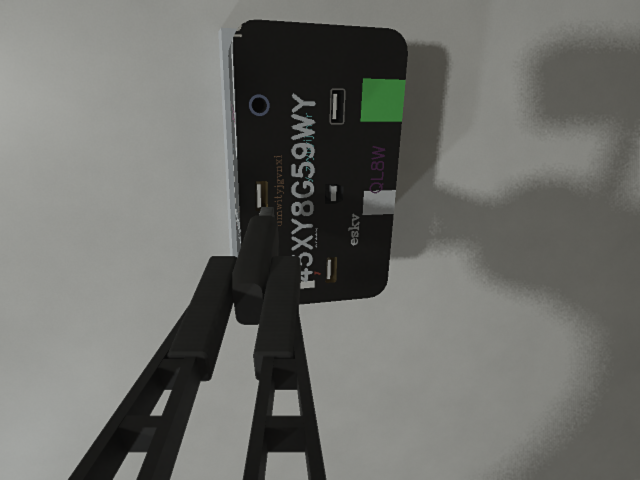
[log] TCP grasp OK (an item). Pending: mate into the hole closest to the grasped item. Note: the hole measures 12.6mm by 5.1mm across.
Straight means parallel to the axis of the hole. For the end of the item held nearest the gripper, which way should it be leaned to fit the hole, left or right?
right

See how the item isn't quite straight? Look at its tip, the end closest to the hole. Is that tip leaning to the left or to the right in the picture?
Right

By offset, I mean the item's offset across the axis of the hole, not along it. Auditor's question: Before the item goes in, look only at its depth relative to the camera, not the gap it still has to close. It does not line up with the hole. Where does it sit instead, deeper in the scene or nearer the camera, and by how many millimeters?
Deeper in the scene, 4.3 mm

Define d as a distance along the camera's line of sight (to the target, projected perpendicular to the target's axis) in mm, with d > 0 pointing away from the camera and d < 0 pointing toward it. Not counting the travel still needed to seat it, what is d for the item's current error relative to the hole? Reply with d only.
4.3

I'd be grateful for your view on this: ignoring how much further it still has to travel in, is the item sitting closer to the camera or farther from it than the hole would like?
farther

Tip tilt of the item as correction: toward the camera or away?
As correction, the tip should be tilted 5° away from the camera.

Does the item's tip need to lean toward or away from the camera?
It needs to lean away from the camera.

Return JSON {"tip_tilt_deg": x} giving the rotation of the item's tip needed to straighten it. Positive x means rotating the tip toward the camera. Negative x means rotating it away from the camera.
{"tip_tilt_deg": -5}
